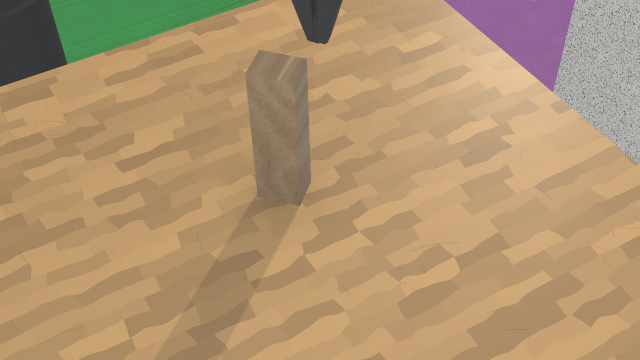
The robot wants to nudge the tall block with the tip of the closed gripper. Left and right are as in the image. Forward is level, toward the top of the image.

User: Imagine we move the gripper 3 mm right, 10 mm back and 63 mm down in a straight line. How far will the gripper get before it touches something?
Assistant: All the way
